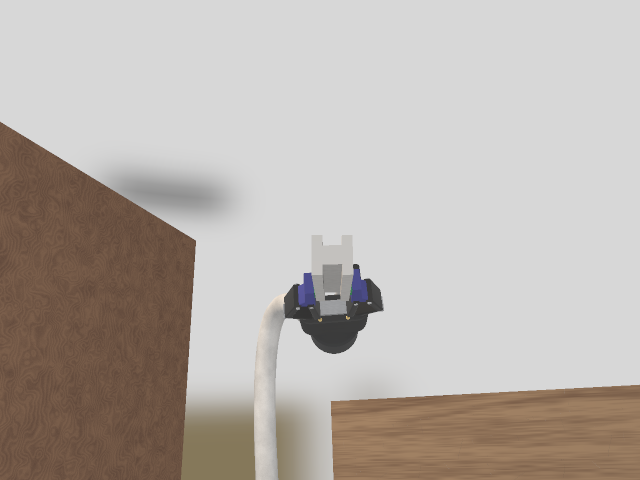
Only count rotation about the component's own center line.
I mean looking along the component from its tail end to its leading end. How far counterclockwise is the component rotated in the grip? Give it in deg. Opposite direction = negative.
4
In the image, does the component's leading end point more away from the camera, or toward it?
toward
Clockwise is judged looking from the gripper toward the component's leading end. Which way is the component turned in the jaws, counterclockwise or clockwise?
counterclockwise
